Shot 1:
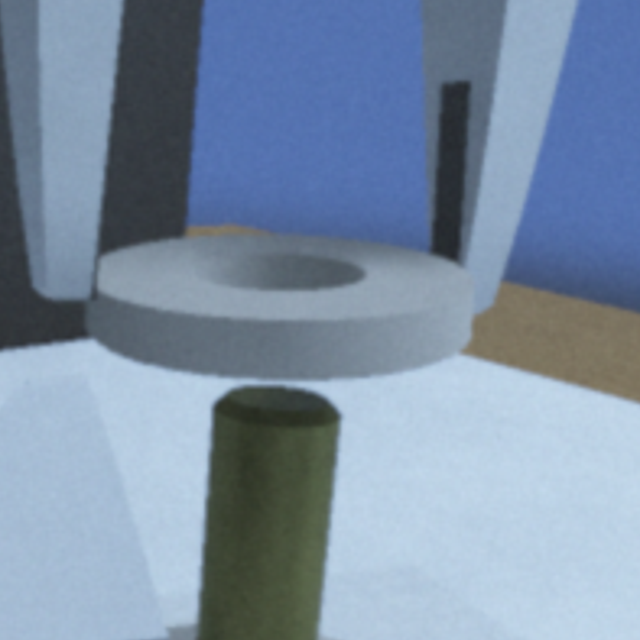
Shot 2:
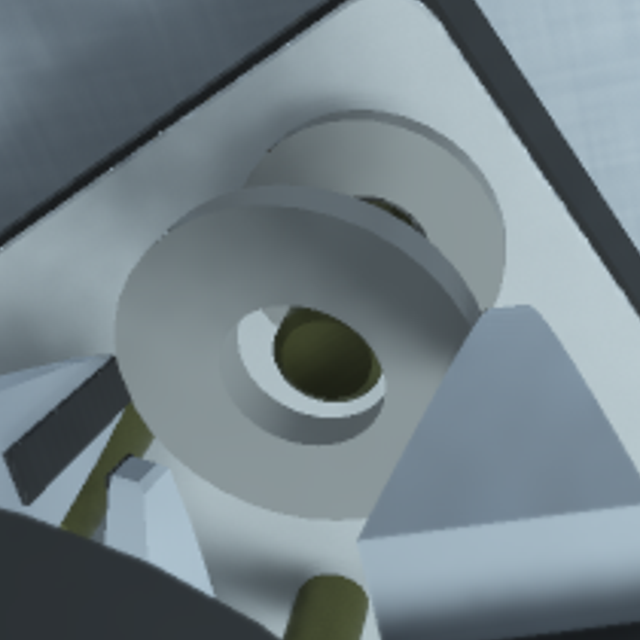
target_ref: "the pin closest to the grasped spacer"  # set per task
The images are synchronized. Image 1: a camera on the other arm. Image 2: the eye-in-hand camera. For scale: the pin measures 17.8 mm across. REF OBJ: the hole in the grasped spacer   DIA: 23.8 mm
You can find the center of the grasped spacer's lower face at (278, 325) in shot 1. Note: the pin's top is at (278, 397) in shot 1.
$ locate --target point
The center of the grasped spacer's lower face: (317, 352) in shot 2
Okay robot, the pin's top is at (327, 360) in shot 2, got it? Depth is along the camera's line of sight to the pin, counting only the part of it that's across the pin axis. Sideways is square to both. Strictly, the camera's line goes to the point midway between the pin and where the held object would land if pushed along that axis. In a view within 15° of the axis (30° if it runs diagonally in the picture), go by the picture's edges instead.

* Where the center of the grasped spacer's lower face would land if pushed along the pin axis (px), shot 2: (328, 326)
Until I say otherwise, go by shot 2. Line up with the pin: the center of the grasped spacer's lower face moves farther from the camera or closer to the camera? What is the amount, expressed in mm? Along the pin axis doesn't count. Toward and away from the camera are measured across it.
Farther, 5.9 mm
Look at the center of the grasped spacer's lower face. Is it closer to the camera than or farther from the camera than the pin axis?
Closer
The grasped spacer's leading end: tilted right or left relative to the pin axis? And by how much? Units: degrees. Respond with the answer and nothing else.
Right, 2.8 degrees
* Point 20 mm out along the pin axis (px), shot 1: (291, 252)
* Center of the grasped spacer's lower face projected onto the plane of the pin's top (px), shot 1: (273, 385)
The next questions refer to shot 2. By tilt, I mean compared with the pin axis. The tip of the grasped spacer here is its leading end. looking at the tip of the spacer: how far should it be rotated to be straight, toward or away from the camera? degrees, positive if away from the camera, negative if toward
+4.4°
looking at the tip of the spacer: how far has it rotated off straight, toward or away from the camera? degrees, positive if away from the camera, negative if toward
-4.4°
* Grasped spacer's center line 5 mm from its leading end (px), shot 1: (279, 290)
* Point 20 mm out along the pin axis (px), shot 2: (300, 425)
